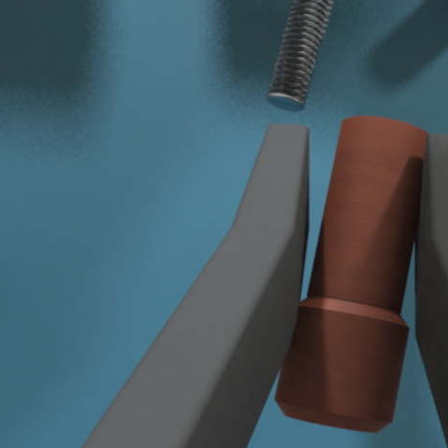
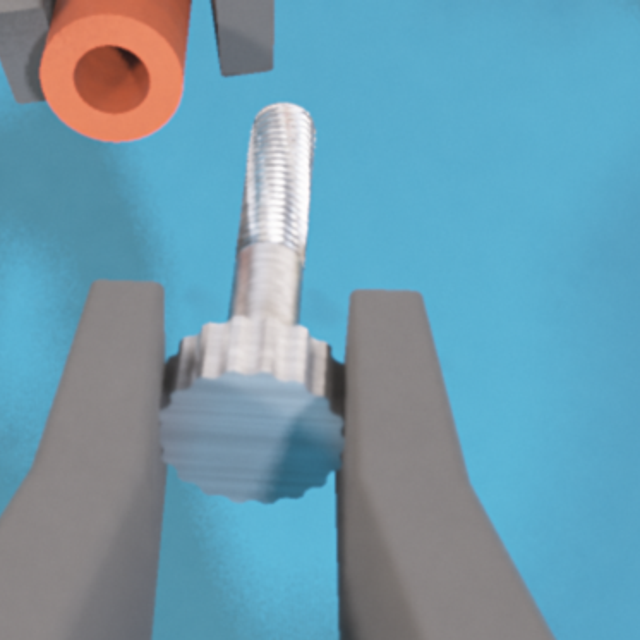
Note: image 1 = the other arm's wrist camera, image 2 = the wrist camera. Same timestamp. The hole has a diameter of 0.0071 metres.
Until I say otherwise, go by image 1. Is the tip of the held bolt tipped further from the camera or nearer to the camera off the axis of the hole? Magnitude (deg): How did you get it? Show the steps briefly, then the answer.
Tip at (284, 103)
10 mm back along its center line: (302, 42)
If it were straight, that would be at (298, 40)
The difference has a component of 1.1 px further from the camera
At about 2.51 px/mm, that's 1.1 / 2.51 = 0.4 mm
Its rear end leans asin(0.4 / 10) = 2° that way, so its tip points nearer to the camera
Answer: 2° nearer
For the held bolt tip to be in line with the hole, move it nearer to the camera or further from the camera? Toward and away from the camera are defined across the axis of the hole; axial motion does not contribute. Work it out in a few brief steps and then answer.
Image 1: tip at (284, 103), hole at (387, 132)
Image 2: tip at (283, 128), hole at (111, 80)
Let g be the gap along the axis, d the offset away from image 1's camera, and s the offset to the right in image 1
s ≈ -15.1 mm
In image 1 it looks 1.2 mm out along the axis: 0.96 g - 0.28 d - 0.02 s = 1.2
In image 2 it looks 1.2 mm out along the axis: 0.51 g + 0.8 d + 0.32 s = 1.2
Solving: g = 2.6 mm, d = 5.9 mm
Answer: Nearer
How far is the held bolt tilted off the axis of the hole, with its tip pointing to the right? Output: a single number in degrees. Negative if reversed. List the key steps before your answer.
Tip at (284, 103)
10 mm back along its center line: (302, 42)
If it were straight, that would be at (298, 40)
The difference has a component of 4.2 px to the right
At about 6.81 px/mm, that's 4.2 / 6.81 = 0.6 mm
Its rear end leans asin(0.6 / 10) = 3° that way, so its tip points to the left
Answer: -3
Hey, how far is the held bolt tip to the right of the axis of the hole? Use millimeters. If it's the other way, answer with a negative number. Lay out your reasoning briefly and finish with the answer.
Tip at (284, 103), hole at (387, 132)
Gap along the axis ≈ 2.6 mm
Pushed straight in, it lands at (281, 121)
Its miss has a component of 106.1 px to the left
Scale that way ≈ 7.02 px/mm
Offset = 106.1 / 7.02 = 15.1 mm
Answer: -15.1
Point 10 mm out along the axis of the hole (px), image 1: (399, 65)
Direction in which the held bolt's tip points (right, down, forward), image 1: [-0.24, 0.95, -0.20]
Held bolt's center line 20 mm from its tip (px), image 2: (269, 269)
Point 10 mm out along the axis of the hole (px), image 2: (101, 139)
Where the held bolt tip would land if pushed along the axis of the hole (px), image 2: (284, 113)
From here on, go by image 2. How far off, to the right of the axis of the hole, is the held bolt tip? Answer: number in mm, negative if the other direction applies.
16.1
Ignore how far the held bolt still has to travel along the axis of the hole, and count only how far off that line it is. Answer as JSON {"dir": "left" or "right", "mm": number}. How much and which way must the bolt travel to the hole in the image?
{"dir": "left", "mm": 16.1}
